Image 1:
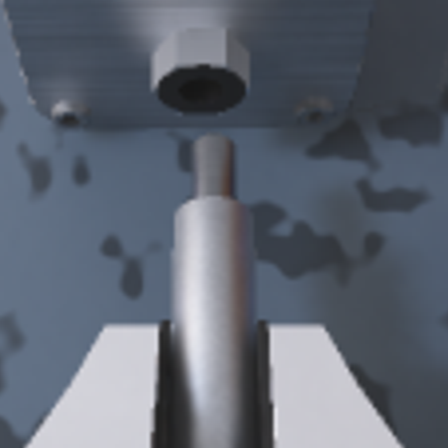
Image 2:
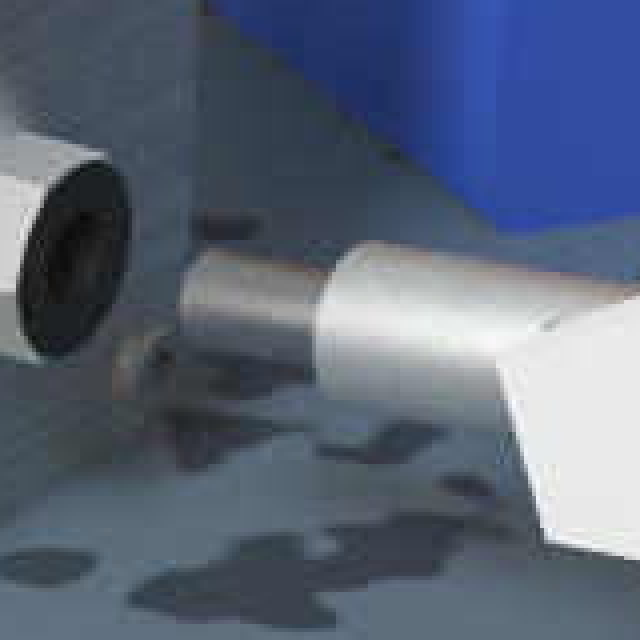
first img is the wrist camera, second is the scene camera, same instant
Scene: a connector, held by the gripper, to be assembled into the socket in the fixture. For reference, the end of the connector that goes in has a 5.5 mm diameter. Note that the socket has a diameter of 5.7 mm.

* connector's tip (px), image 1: [214, 142]
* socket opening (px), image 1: [201, 90]
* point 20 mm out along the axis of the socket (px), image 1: [203, 234]
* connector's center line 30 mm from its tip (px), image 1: [214, 370]
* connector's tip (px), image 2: [194, 296]
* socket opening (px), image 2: [74, 259]
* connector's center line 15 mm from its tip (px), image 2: [421, 336]
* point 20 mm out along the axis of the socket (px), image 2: [377, 344]
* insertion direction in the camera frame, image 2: [-0.80, -0.27, 0.54]
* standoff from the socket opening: 7 mm
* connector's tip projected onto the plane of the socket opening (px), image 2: [88, 266]
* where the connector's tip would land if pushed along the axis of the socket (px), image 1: [213, 94]
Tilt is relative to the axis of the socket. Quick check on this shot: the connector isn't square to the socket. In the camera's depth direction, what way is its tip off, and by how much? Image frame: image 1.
Away from the camera, 5.8°
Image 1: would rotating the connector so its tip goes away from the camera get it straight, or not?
no
